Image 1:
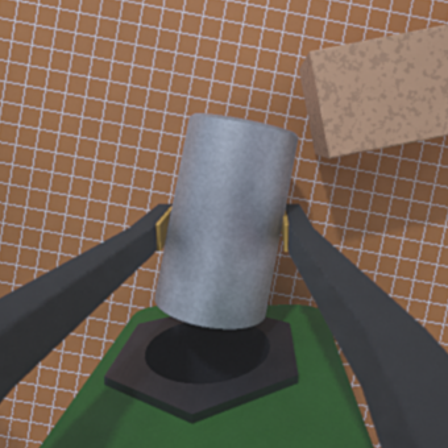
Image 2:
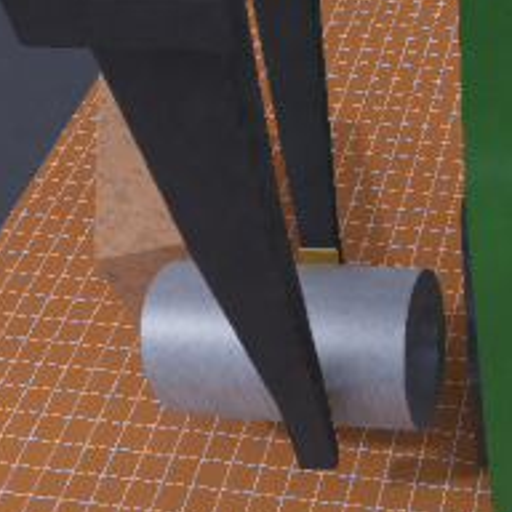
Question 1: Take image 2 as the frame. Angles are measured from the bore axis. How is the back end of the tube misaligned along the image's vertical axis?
Tilted up
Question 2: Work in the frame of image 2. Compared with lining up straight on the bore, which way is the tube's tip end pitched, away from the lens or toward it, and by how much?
Toward the lens, 10°
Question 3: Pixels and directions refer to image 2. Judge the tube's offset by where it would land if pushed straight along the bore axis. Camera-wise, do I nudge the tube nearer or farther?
nearer
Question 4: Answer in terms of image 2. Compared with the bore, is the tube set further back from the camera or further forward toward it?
Further back
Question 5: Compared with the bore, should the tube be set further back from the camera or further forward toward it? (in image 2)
Further forward
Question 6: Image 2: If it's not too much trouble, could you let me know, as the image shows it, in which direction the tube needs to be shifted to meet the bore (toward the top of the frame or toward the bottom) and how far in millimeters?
Toward the top of the frame, 5 mm
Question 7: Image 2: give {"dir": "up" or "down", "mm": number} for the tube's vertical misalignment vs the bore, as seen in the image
{"dir": "down", "mm": 5}
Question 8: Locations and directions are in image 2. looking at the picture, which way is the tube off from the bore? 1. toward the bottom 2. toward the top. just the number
1
